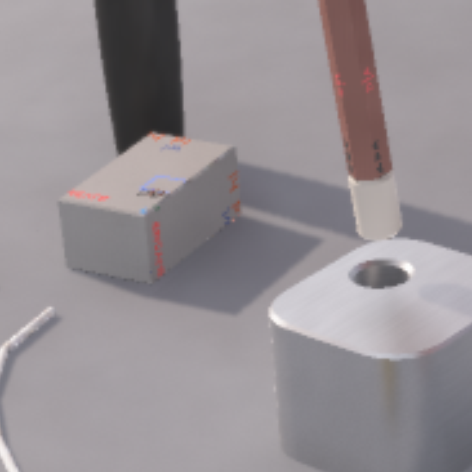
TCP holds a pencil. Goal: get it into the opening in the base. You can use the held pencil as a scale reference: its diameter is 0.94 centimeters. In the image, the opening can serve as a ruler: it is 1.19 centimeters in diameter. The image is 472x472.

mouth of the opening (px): (381, 273)
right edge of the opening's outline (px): (409, 271)
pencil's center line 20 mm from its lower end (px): (366, 145)

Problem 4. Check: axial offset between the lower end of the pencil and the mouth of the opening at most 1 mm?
no
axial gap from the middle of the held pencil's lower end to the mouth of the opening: 0.0092 m
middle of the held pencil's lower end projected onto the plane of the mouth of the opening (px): (382, 272)
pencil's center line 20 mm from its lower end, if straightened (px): (376, 143)

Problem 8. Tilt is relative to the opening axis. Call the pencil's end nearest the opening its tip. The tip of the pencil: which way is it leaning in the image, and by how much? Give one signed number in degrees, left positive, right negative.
-6°
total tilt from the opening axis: 6°
